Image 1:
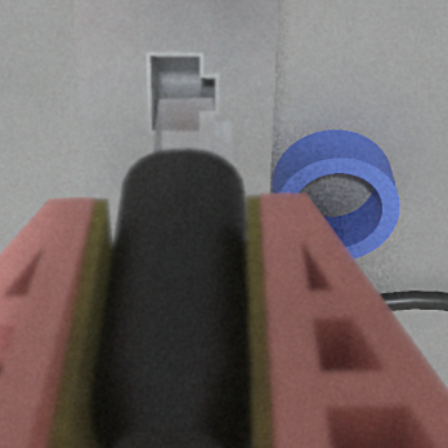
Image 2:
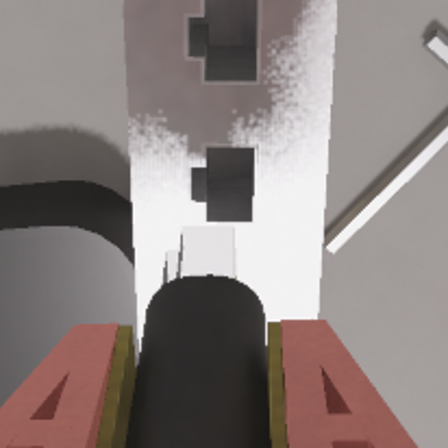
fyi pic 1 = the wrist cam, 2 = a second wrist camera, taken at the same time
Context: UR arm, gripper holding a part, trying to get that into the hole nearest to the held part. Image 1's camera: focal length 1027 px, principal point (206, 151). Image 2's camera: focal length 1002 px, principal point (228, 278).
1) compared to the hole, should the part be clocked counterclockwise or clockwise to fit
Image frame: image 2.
clockwise
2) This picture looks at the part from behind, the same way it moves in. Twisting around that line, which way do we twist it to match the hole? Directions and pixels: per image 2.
Clockwise.
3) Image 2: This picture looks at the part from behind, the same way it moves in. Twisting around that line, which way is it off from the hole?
Counterclockwise.
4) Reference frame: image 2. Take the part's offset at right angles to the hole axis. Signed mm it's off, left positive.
2.2 mm
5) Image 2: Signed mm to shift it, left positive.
-2.2 mm
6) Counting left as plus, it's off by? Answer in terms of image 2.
2.2 mm
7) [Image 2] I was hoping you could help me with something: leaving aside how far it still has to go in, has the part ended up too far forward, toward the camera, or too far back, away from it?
back
